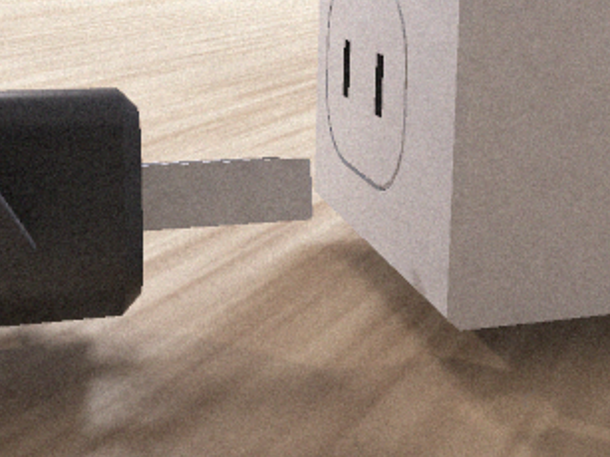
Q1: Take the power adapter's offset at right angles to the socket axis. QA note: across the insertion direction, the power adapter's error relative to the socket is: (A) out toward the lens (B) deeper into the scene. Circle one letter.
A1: A
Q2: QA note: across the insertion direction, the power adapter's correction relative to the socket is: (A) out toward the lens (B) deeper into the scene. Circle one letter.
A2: B
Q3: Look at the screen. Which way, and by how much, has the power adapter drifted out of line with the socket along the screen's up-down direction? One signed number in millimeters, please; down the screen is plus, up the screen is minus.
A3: +12 mm
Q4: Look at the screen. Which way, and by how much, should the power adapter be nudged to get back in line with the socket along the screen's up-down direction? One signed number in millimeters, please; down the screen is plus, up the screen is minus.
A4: -12 mm
